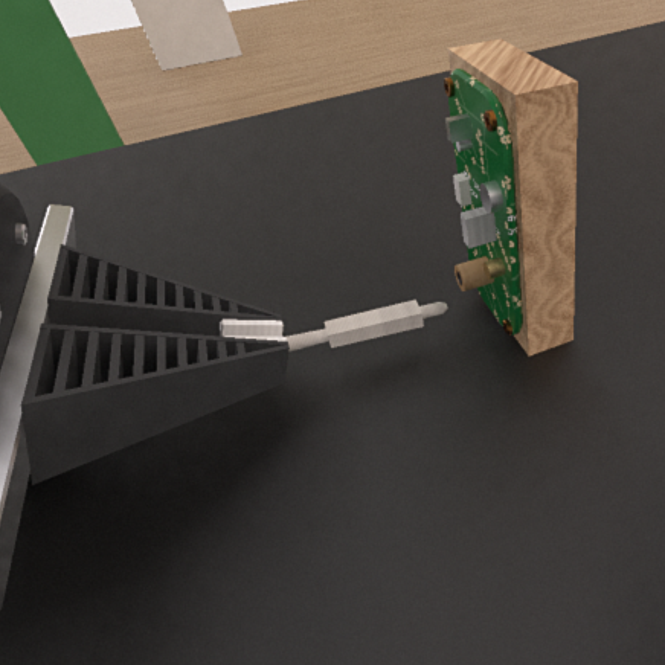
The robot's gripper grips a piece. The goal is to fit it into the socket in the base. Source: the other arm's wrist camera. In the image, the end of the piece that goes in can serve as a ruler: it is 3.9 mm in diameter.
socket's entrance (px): (459, 278)
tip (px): (446, 306)
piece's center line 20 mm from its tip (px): (382, 321)
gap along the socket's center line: 5.3 mm
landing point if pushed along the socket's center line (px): (462, 301)
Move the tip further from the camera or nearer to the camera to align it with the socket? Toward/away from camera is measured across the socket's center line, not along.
nearer
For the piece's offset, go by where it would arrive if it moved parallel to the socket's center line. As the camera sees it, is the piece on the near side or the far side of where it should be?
the far side
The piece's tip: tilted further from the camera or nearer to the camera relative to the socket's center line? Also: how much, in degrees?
nearer, 0.3 deg
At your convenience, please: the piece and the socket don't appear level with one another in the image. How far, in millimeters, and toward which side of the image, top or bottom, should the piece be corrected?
Toward the top, 7.0 mm
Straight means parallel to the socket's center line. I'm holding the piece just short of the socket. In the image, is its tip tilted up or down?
Down
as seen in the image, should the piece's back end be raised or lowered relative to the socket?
it should be lowered.
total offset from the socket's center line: 9.1 mm
